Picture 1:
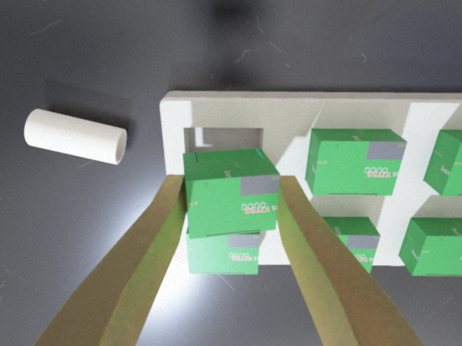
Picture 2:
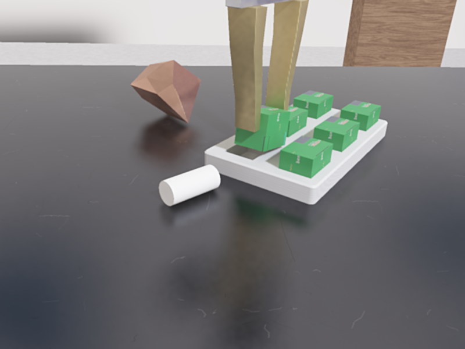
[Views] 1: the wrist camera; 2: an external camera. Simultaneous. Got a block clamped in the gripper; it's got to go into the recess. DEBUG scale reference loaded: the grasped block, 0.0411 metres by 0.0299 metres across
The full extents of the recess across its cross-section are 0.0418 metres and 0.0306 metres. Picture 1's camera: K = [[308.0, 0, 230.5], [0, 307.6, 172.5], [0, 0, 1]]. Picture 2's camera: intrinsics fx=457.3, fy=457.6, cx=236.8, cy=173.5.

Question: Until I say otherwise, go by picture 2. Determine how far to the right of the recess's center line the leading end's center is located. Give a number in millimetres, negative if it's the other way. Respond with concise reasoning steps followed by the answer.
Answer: Leading end at (260, 144), recess at (250, 148)
Gap along the axis ≈ 6.7 mm
Pushed straight in, it lands at (259, 151)
Its miss has a component of 9.3 px right
Scale that way ≈ 1.1 px/mm
Offset = 9.3 / 1.1 = 8.5 mm
Answer: +8.5
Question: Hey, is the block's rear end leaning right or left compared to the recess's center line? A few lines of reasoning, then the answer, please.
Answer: Leading end at (260, 144)
30 mm back along its center line: (264, 111)
If it were straight, that would be at (262, 112)
The difference has a component of 2.4 px right
At about 1.14 px/mm, that's 2.4 / 1.14 = 2.1 mm
Its rear end leans asin(2.1 / 30) = 4° that way, so its leading end points left
Answer: Right
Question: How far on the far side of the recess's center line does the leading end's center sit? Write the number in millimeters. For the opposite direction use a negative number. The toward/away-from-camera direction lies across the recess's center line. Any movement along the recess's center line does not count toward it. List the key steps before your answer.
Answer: Picture 2: leading end at (260, 144), recess at (250, 148)
Picture 1: leading end at (222, 176), recess at (223, 154)
Let g be the gap along the axis, d the offset away from picture 2's camera, and s the offset to the right in picture 2
s ≈ 8.5 mm
In picture 2 it looks 4.0 mm out along the axis: 0.92 g + 0.4 d = 4.0
In picture 1 it looks 0.4 mm across the axis (right is positive): 0.84 d + 0.55 s = 0.4
Solving: g = 6.6 mm, d = -5.1 mm
Answer: -5.1
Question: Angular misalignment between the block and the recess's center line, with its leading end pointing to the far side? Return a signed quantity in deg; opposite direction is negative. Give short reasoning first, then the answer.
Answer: If it were straight, the block would be seen about 67° from end-on
It's seen about 77° from end-on
Its rear end leans 77 - 67 = 10° to the far side, so its leading end points to the near side
Answer: -10
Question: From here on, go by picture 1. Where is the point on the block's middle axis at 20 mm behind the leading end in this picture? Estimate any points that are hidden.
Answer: (229, 194)
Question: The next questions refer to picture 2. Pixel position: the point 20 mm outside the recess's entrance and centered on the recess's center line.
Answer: (251, 127)
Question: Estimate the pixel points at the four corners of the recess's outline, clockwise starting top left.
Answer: (223, 151), (248, 137), (276, 145), (252, 160)
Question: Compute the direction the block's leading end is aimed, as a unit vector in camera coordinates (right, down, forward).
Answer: [-0.13, 0.95, 0.29]
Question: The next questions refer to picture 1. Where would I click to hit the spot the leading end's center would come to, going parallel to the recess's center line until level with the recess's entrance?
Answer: (223, 170)
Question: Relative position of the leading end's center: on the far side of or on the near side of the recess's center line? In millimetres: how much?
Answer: 9.9 mm to the far side
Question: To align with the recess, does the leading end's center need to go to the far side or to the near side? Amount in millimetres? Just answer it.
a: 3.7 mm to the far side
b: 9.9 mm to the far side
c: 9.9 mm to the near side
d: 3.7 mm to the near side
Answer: c
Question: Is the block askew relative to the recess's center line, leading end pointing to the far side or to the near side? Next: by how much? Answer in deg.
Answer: 2° to the far side
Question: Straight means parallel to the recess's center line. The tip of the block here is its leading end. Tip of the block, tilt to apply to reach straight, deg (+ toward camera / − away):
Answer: 2°
